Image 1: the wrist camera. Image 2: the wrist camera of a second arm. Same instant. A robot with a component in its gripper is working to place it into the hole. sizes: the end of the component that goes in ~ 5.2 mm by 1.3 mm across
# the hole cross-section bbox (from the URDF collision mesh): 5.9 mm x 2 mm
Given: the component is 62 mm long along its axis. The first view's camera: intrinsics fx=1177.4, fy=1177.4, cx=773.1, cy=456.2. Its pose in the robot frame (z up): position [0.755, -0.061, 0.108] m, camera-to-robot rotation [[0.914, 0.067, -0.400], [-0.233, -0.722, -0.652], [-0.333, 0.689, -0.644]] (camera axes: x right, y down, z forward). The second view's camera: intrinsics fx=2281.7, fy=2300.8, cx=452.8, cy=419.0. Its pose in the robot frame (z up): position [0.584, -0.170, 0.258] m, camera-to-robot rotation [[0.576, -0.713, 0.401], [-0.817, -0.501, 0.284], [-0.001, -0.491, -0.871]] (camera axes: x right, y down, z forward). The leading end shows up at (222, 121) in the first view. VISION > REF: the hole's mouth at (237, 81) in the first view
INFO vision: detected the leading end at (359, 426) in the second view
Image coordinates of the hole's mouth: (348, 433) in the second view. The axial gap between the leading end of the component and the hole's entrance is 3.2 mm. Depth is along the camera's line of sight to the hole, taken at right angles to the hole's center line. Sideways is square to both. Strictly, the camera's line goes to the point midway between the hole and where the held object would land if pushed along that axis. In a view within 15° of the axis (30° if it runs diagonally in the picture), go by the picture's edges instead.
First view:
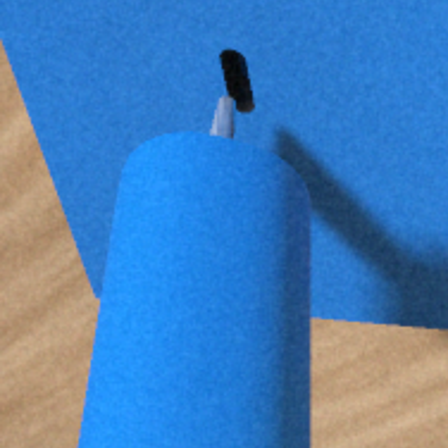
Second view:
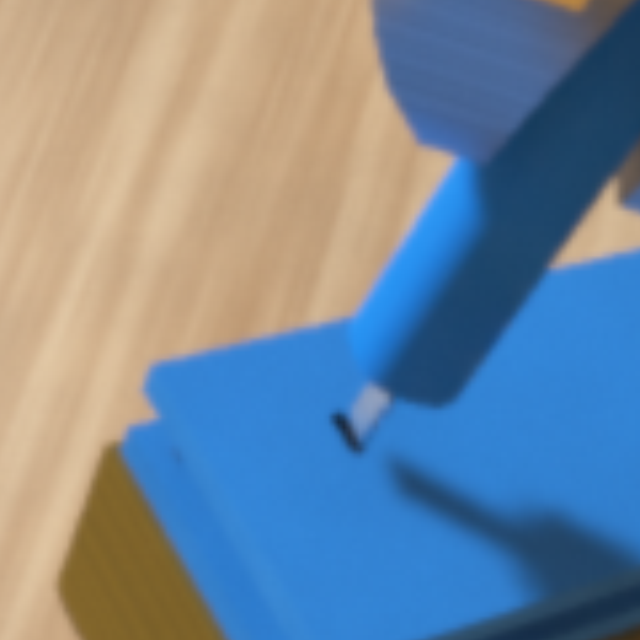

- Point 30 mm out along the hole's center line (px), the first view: (123, 350)
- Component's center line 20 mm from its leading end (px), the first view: (208, 295)
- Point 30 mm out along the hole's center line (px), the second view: (436, 245)
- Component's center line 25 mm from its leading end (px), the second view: (469, 263)
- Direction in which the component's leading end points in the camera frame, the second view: [-0.47, 0.66, 0.59]
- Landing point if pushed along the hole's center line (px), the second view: (350, 445)
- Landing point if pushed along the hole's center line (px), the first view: (232, 97)
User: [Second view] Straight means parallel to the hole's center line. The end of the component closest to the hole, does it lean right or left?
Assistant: It leans left.
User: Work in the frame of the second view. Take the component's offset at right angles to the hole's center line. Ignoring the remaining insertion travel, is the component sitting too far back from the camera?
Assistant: No.
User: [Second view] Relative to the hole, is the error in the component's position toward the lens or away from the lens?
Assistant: Toward the lens
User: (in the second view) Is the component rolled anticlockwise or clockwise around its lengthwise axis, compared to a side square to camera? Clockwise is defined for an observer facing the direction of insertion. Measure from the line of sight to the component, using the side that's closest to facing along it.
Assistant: Anticlockwise
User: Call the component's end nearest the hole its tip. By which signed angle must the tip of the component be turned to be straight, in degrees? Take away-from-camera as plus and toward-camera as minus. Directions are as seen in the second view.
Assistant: +9°
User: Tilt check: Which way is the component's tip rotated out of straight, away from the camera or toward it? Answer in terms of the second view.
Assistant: The tip is rotated 9° toward the camera.
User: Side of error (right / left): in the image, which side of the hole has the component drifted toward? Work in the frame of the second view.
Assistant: Right
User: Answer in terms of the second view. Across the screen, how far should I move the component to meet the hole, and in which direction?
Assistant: 0.8 mm to the left
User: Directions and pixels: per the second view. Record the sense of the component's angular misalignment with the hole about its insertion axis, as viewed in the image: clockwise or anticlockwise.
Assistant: clockwise
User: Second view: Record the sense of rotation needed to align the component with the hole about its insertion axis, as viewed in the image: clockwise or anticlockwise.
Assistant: anticlockwise
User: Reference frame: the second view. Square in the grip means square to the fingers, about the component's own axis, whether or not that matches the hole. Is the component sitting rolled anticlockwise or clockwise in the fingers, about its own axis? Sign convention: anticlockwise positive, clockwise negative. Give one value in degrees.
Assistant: 12
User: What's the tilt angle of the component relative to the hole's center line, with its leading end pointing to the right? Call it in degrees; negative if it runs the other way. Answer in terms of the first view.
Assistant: -10
